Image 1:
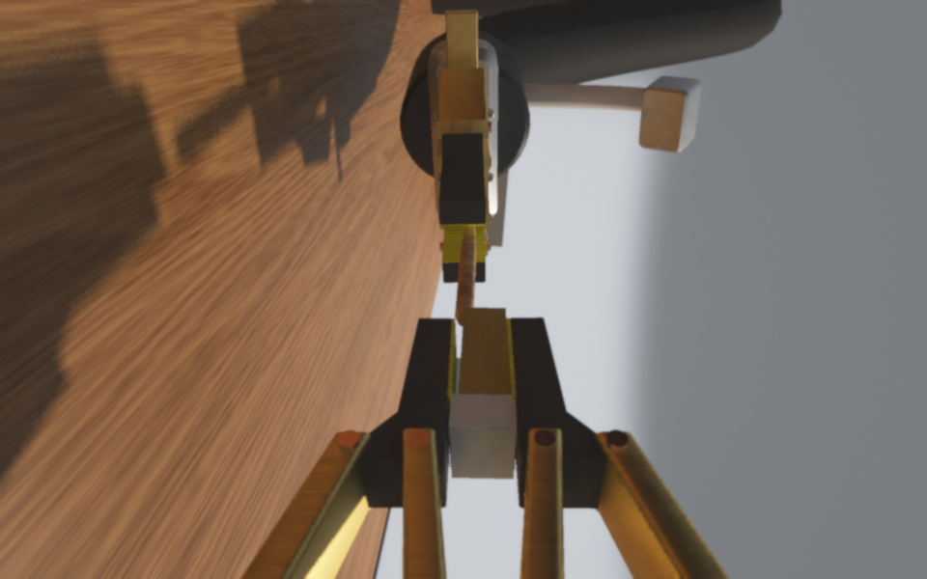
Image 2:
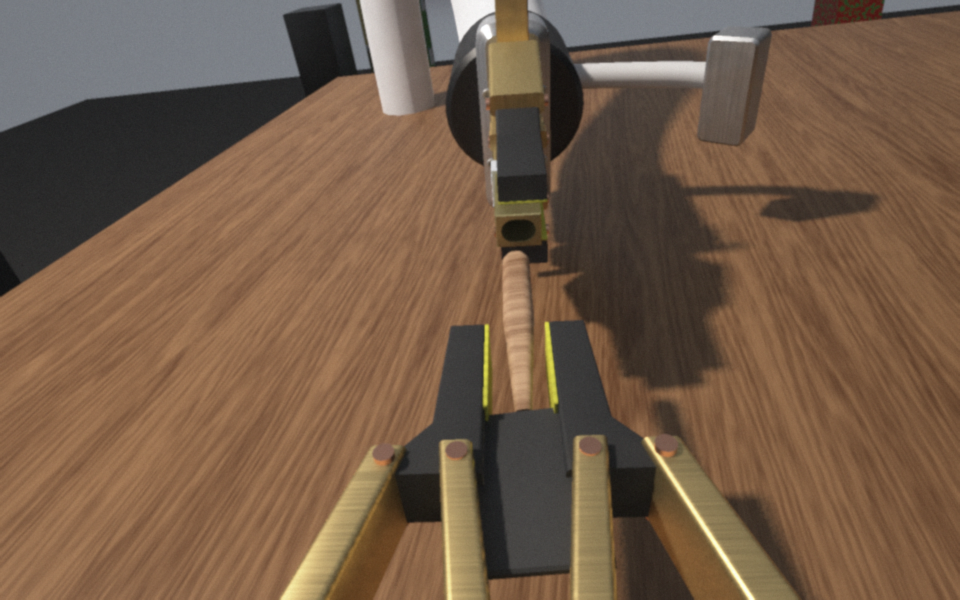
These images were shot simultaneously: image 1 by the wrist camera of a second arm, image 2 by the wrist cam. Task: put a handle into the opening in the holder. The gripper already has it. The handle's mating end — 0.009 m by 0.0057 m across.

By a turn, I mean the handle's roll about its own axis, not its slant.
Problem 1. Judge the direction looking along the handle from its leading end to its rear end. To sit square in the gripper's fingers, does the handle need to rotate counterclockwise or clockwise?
counterclockwise

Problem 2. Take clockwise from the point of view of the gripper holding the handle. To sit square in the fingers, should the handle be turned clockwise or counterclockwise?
clockwise
